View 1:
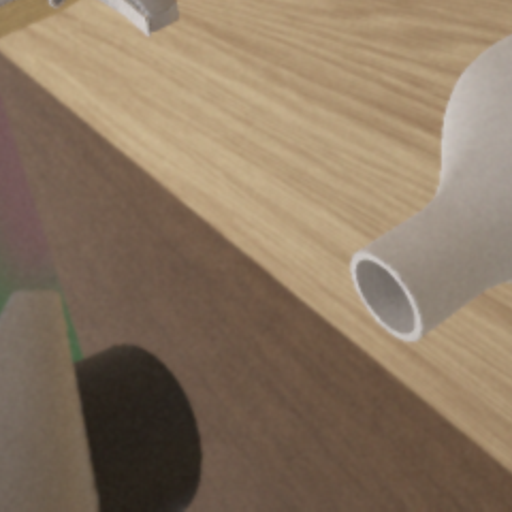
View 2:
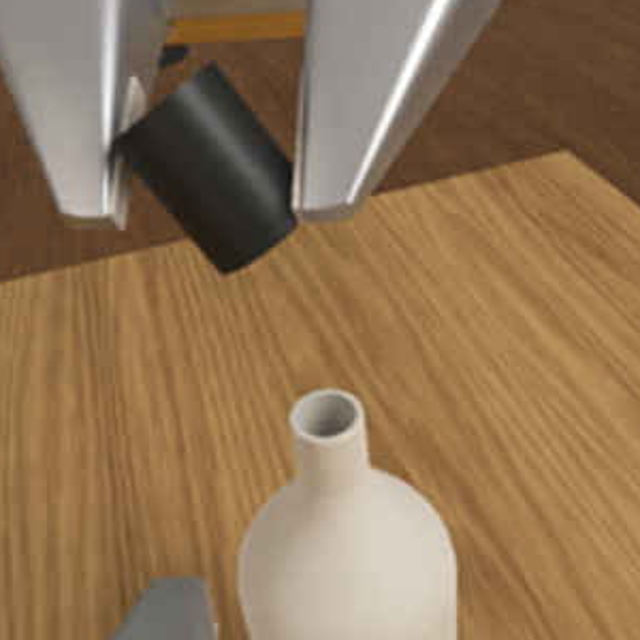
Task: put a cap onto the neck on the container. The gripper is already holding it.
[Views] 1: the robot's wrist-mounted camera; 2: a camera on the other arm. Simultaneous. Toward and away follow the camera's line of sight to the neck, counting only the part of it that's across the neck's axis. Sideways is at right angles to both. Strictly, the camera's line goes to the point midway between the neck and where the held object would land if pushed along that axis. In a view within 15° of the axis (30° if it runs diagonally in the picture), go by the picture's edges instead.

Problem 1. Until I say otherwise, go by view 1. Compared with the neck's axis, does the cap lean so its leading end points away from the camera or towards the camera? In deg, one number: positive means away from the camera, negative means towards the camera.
34

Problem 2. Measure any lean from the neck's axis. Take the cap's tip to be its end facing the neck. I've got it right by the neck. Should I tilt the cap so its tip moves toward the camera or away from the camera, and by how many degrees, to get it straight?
Tip toward the camera, 34°

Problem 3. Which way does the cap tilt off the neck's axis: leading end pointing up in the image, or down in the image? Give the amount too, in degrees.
down, 2 degrees

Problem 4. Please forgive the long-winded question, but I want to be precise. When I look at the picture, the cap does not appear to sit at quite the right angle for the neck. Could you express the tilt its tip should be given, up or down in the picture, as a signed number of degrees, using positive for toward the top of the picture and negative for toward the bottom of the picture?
+2°

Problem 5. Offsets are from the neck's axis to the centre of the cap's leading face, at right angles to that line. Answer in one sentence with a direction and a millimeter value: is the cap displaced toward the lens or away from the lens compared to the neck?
It is displaced 3.9 mm toward the lens.

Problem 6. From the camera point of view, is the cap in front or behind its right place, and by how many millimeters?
In front, 3.9 mm
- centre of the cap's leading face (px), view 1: (139, 428)
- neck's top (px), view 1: (384, 296)
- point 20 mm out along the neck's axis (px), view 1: (267, 376)
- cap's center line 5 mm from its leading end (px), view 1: (108, 447)
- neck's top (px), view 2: (326, 414)
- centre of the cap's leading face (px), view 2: (268, 235)
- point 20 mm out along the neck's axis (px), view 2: (314, 322)
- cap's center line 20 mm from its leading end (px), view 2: (177, 120)
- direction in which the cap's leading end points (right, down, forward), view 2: [0.60, 0.74, 0.30]
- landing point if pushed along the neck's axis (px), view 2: (298, 421)
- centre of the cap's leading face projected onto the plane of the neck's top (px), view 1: (381, 267)
